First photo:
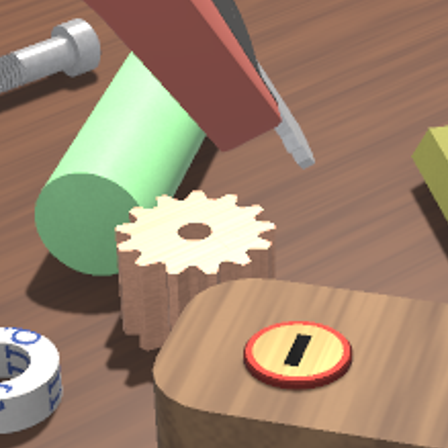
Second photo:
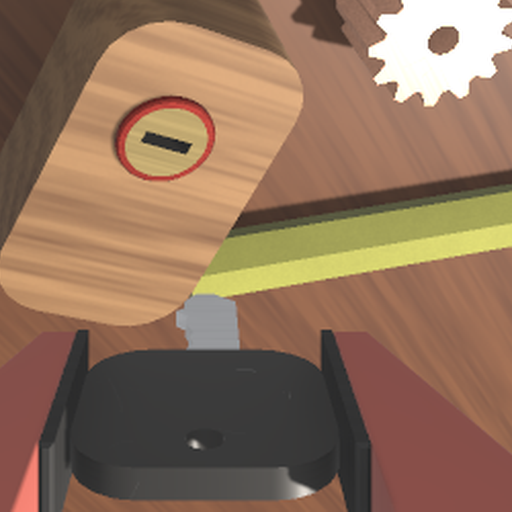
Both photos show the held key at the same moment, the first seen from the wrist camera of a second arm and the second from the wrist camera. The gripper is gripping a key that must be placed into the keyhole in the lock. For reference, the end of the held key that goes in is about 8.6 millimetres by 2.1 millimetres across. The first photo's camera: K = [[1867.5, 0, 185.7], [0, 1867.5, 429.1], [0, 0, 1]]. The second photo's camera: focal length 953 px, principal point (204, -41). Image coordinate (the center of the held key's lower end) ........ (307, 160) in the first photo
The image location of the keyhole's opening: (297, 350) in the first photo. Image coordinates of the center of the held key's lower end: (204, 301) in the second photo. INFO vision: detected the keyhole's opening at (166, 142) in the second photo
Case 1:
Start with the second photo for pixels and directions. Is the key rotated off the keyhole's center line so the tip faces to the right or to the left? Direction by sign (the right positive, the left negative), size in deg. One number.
5

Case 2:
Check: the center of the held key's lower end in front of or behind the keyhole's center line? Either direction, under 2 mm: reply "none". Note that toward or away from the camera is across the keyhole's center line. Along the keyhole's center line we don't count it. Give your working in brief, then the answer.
The second photo: tip at (204, 301), keyhole at (166, 142)
The first photo: tip at (307, 160), keyhole at (297, 350)
Let g be the gap along the axis, d the offset away from the second photo's camera, and s the offset to the right in the second photo
s ≈ -1.0 mm
In the second photo it looks 22.9 mm out along the axis: 0.63 g + 0.78 d = 22.9
In the first photo it looks 1.6 mm across the axis (right is positive): 0.92 d - 0.39 s = 1.6
Solving: g = 34.7 mm, d = 1.3 mm
Answer: none

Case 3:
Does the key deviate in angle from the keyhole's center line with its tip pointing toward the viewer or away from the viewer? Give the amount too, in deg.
29 degrees away

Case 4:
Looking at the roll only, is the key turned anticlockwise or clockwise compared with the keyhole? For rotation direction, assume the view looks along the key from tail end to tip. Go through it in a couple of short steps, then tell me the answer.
Across its tip, its midline runs from (195, 301) to (213, 301)
Matched to the keyhole, that would run from (196, 297) to (213, 305)
So it's rolled about 24° anticlockwise
Answer: Anticlockwise

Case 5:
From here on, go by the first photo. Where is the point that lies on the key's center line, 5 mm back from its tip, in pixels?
(293, 139)

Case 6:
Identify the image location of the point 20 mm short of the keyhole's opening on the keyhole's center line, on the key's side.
(297, 244)

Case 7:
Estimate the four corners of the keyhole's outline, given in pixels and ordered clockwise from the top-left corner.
(297, 333), (312, 335), (297, 367), (282, 364)

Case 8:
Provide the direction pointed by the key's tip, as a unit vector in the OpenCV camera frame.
[0.45, 0.52, 0.72]

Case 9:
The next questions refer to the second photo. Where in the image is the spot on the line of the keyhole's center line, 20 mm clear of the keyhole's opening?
(189, 221)

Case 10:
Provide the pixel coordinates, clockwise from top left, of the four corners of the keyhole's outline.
(146, 130), (192, 143), (186, 154), (140, 141)

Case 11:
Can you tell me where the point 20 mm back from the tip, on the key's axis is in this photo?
(204, 360)

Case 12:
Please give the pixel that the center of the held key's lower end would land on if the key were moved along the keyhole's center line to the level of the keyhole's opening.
(162, 150)

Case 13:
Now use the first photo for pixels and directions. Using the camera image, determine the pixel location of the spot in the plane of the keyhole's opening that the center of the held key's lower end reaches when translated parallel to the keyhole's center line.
(307, 351)
